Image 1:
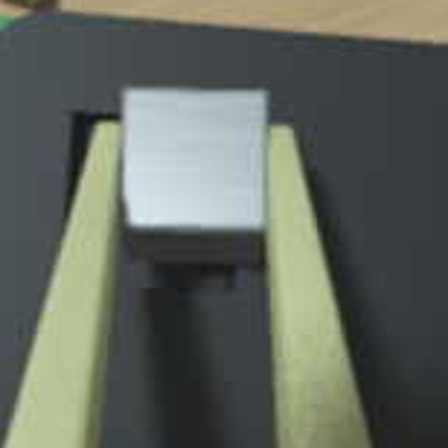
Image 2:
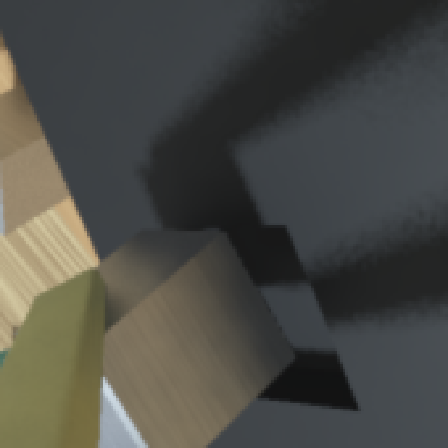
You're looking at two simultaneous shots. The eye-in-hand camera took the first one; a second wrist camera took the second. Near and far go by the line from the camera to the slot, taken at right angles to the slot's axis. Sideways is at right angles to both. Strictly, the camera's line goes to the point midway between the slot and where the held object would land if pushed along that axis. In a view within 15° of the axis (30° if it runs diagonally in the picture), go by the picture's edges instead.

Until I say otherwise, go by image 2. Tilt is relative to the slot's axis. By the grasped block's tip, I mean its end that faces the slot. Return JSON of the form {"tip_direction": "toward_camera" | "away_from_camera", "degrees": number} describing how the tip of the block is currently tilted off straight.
{"tip_direction": "toward_camera", "degrees": 10}
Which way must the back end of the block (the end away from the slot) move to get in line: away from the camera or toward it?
Toward it
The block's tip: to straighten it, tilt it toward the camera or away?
Away, by 10°.
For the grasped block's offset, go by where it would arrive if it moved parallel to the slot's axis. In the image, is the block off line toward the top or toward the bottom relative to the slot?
Toward the top
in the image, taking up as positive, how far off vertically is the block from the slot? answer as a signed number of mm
+6 mm
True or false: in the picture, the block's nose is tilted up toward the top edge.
True
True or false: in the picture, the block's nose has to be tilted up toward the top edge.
False
